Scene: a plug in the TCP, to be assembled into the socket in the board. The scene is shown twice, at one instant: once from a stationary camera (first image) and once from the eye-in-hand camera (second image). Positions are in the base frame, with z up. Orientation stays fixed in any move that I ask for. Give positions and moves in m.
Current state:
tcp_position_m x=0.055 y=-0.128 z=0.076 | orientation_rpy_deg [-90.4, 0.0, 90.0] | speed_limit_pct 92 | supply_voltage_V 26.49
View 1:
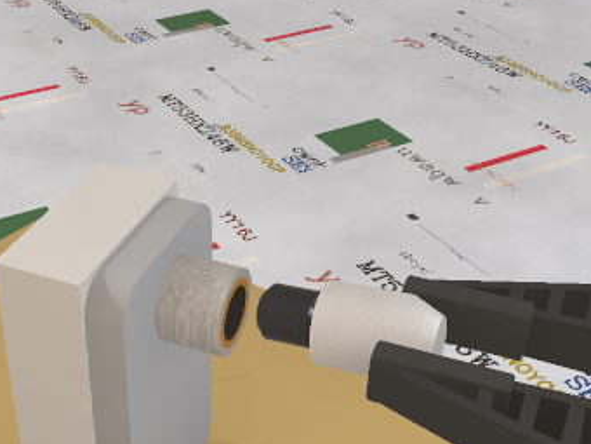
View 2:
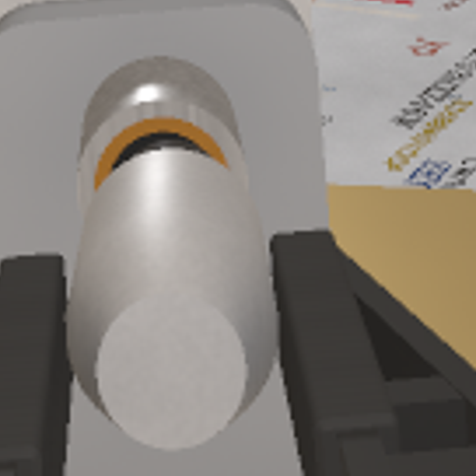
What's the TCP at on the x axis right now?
0.055
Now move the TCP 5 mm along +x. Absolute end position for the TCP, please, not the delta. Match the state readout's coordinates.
x=0.060 y=-0.128 z=0.076
